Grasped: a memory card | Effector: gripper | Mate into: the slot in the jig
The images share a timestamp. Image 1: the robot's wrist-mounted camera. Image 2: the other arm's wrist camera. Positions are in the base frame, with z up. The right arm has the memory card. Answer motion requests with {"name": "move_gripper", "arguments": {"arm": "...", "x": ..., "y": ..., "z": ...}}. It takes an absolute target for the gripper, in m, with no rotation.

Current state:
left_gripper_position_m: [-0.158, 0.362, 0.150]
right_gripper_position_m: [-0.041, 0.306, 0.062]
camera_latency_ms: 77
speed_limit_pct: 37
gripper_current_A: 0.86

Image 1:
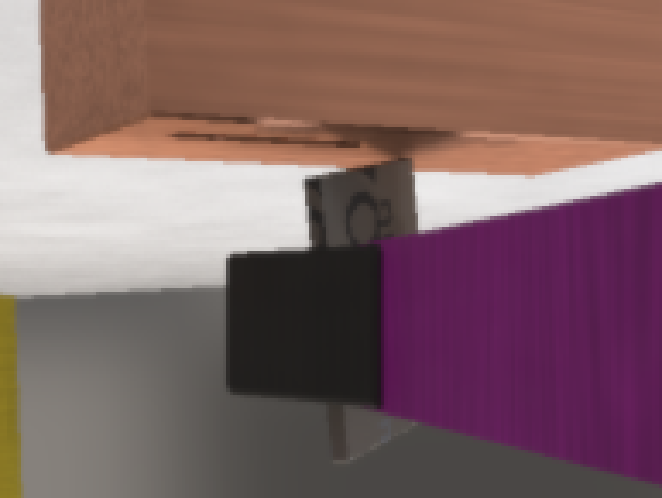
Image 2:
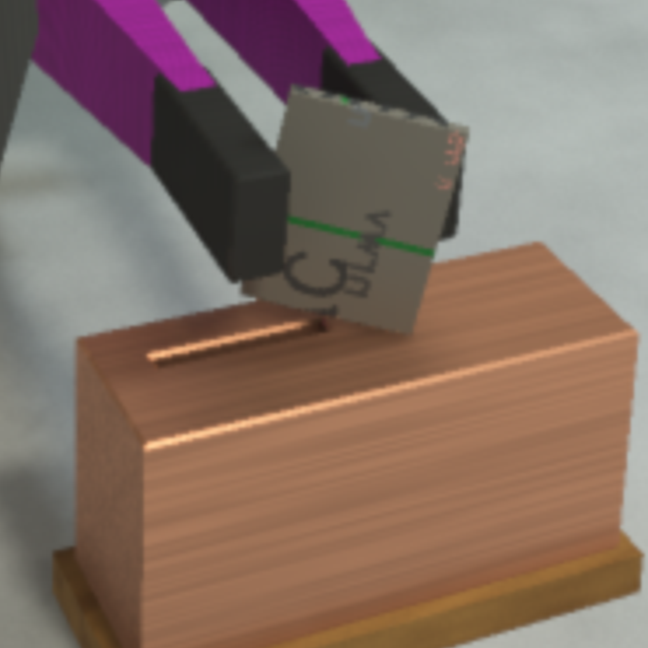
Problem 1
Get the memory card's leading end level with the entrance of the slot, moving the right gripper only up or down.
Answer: {"name": "move_gripper", "arguments": {"arm": "right", "x": -0.041, "y": 0.306, "z": 0.060}}
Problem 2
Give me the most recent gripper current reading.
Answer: 0.86 A
